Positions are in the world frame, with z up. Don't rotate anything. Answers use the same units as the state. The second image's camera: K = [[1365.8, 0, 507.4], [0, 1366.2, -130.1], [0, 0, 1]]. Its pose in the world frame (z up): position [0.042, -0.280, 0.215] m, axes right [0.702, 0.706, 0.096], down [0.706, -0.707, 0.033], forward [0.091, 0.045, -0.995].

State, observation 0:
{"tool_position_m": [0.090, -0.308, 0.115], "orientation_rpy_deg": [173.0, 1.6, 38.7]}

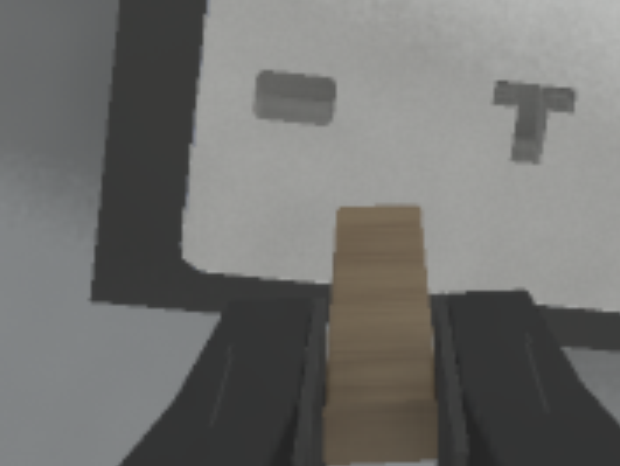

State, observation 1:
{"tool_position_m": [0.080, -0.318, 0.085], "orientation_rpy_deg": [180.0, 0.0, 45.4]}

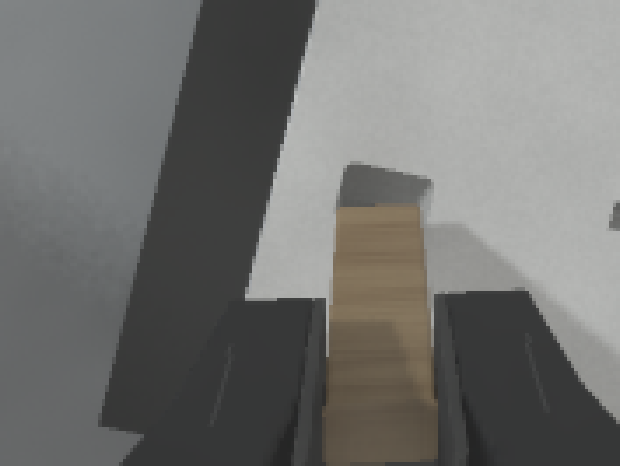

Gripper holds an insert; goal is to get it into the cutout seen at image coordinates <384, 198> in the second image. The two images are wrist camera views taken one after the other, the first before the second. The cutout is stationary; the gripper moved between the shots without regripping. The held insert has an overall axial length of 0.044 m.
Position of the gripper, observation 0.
[0.090, -0.308, 0.115]
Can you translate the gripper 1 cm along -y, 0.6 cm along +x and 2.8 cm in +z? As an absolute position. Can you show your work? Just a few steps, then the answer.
Now at [0.080, -0.318, 0.085]
Move by [0.006, -0.010, 0.028]
x: 0.080 + 0.006 = 0.086
y: -0.318 - 0.010 = -0.328
z: 0.085 + 0.028 = 0.113
So: [0.086, -0.328, 0.113]
